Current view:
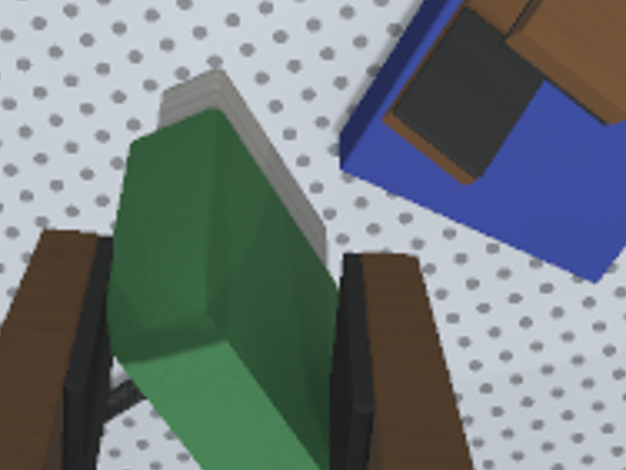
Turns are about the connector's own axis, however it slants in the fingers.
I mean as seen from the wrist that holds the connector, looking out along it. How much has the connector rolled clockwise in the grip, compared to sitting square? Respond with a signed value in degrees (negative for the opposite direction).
-32
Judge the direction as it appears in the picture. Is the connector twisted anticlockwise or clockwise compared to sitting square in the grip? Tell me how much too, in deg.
Anticlockwise, 32 degrees
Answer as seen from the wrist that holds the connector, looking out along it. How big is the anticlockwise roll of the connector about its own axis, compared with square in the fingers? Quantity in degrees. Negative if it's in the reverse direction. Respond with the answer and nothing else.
+32
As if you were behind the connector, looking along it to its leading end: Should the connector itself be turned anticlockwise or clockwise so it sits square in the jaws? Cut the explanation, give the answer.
Clockwise
